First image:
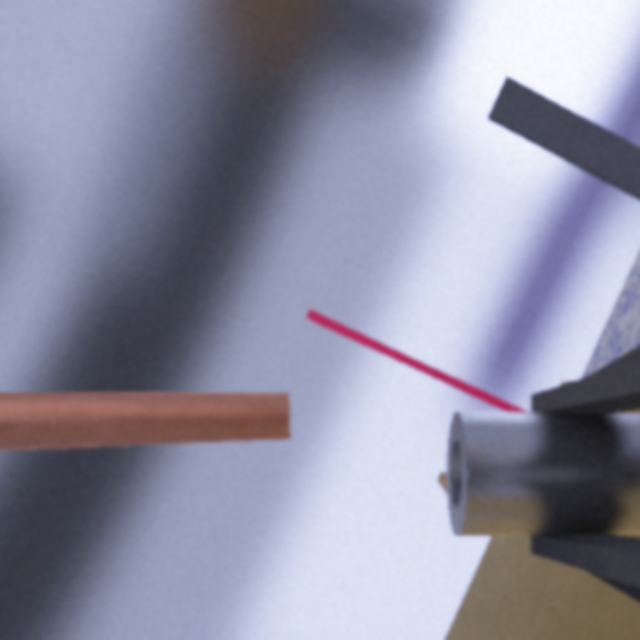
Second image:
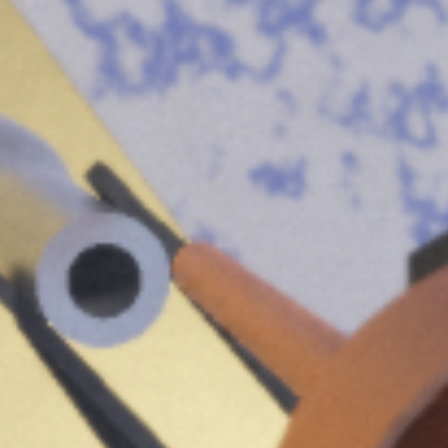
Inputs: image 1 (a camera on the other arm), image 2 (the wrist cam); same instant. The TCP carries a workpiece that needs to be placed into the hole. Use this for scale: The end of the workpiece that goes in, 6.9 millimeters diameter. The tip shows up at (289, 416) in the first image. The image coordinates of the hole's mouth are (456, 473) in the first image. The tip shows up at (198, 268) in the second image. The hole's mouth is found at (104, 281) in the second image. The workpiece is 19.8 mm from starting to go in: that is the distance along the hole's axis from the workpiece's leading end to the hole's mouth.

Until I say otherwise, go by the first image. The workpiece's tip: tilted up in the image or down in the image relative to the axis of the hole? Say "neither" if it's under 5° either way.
neither
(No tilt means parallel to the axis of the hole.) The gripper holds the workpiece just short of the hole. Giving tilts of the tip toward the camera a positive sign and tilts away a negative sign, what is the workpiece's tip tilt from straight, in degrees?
-2°
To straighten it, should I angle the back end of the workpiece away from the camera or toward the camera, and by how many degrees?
Away from the camera, 2 degrees
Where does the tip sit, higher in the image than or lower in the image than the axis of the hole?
higher
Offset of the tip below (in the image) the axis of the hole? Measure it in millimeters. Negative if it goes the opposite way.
-6.8
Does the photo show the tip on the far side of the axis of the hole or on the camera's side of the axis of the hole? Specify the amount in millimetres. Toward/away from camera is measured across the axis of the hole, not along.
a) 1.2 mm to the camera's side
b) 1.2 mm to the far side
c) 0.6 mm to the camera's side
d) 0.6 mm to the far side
b
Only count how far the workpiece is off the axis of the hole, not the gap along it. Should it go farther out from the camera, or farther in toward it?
Farther in toward the camera, 1.2 mm.
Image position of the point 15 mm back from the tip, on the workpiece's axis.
(153, 418)
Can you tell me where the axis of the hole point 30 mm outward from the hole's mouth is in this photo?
(197, 473)
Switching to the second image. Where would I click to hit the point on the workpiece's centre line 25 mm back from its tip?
(285, 336)
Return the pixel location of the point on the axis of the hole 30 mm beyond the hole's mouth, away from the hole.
(186, 344)
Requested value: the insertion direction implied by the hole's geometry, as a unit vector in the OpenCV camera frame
[-0.43, -0.33, 0.84]
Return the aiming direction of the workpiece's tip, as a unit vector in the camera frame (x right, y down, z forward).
[-0.42, -0.38, 0.83]
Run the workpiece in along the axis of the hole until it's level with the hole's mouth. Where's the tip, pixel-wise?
(143, 233)
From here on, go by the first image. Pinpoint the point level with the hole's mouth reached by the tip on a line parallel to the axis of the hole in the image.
(454, 418)
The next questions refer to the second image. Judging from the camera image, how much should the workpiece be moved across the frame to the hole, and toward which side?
4.8 mm toward the left
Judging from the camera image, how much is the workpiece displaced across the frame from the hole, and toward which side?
4.8 mm toward the right
